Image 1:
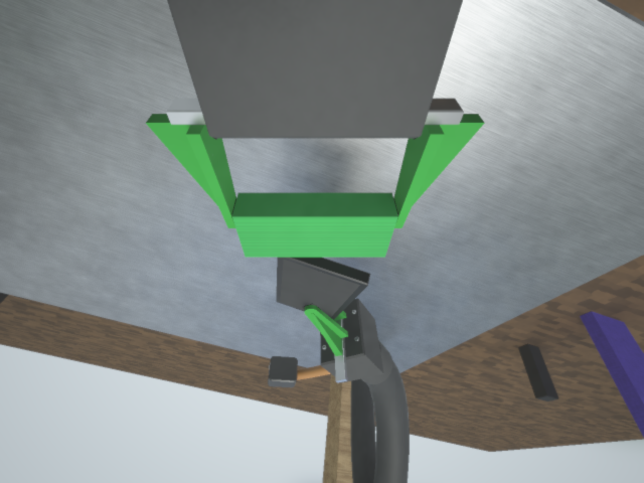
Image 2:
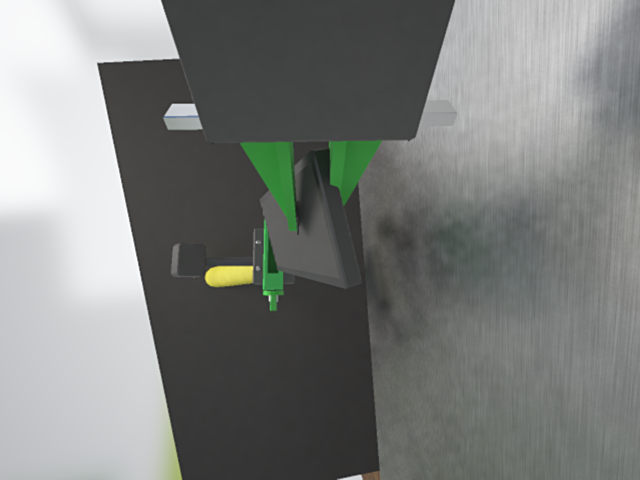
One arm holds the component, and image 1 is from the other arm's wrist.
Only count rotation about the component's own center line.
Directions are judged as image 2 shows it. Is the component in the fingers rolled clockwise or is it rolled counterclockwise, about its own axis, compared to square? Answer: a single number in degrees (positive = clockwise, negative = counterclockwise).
-14
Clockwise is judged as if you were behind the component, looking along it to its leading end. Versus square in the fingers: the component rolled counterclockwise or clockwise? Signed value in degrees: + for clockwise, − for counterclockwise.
-14
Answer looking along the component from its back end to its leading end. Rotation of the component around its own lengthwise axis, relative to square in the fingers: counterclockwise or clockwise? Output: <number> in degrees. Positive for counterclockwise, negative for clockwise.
+14
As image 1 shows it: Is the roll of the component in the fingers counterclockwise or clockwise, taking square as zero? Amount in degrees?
14 degrees clockwise
